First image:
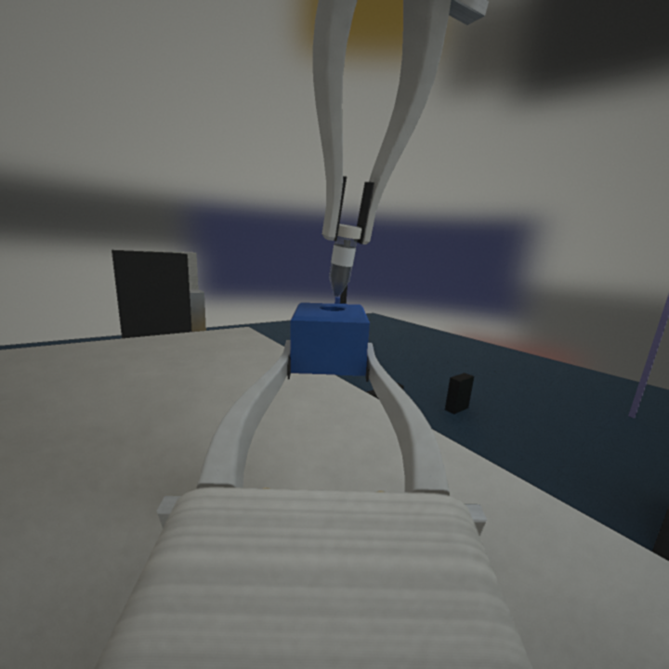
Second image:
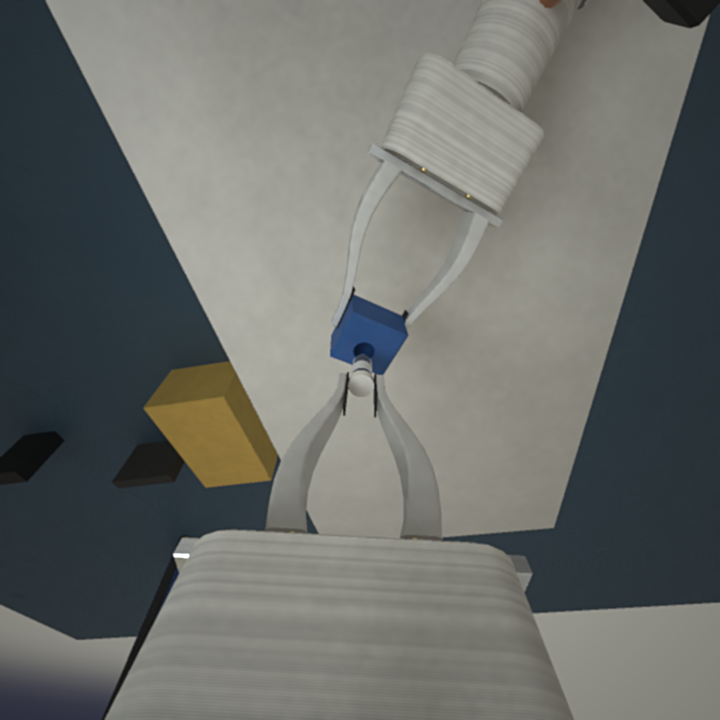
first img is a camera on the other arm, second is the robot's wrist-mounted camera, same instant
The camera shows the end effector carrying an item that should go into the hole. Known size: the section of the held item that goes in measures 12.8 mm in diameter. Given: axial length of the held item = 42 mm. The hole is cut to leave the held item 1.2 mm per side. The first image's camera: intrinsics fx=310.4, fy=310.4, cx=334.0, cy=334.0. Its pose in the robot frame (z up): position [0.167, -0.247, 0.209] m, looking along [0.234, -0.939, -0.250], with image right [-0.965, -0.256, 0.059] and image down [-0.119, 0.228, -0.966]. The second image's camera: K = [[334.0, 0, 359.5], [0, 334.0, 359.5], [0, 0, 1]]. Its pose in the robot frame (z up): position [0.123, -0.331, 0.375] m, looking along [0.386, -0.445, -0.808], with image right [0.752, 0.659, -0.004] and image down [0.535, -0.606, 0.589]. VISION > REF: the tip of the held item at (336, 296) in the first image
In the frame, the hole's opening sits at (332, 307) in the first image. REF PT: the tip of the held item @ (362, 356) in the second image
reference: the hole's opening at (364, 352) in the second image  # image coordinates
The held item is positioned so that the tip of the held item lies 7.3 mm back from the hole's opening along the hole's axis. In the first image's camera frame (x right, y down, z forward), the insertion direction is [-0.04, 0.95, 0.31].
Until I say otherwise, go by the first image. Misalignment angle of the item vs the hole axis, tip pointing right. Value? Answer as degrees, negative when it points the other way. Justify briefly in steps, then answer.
Tip at (336, 296)
30 mm back along its center line: (344, 247)
If it were straight, that would be at (338, 246)
The difference has a component of 6.3 px right
At about 1.71 px/mm, that's 6.3 / 1.71 = 3.7 mm
Its rear end leans asin(3.7 / 30) = 7° that way, so its tip points left
Final answer: -7
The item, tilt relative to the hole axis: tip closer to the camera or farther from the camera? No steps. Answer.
farther
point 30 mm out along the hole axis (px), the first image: (334, 258)
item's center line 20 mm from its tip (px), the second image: (361, 369)
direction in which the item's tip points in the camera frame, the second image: [0.03, -0.43, 0.90]
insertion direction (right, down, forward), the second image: [-0.04, -0.55, 0.83]
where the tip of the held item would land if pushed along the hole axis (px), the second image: (362, 350)
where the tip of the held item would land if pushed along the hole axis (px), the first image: (335, 308)
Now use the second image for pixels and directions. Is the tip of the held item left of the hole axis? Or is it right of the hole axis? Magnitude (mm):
1.3 mm left
